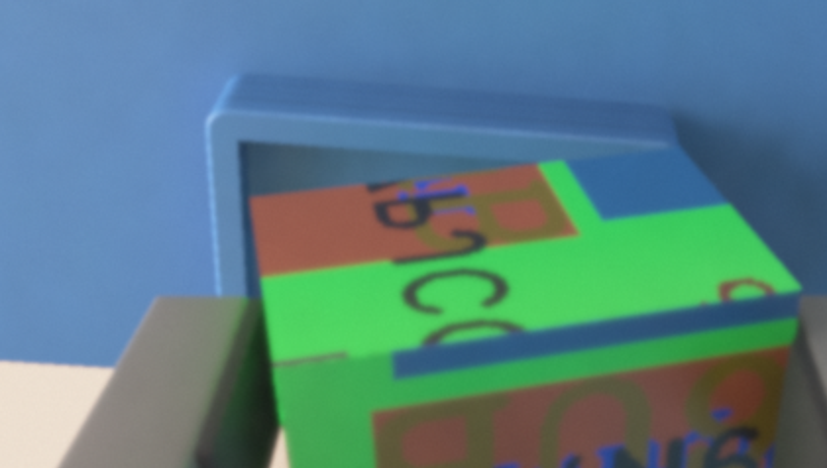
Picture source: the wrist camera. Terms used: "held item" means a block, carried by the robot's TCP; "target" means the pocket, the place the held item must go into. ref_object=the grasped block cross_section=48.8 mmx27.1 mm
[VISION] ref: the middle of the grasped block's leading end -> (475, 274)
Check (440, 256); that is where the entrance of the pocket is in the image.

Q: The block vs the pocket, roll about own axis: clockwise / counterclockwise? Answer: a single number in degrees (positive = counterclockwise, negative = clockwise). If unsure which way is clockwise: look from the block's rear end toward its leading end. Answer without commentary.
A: 4.7

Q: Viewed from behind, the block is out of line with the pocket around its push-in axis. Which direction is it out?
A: Counterclockwise

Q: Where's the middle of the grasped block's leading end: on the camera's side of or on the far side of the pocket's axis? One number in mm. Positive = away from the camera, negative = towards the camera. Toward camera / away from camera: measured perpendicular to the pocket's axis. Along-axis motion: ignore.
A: -6

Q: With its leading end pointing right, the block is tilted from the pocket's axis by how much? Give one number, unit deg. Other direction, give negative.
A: -14.6

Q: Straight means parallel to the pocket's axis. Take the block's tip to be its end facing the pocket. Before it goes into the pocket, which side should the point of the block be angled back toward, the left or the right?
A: It should be angled back toward the right.

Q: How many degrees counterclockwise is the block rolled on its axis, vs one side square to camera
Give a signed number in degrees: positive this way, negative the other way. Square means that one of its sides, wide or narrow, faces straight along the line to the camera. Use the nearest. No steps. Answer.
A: -18.6
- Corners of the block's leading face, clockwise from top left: (249, 197), (679, 146), (663, 338), (278, 398)
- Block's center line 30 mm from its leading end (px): (545, 434)
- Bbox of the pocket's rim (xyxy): [237, 139, 651, 360]
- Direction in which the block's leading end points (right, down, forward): [-0.25, -0.53, 0.81]
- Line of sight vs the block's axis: 34.0 deg
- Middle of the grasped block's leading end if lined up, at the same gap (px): (434, 314)
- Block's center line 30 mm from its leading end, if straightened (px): (465, 439)
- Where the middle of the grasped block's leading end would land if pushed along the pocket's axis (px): (479, 219)
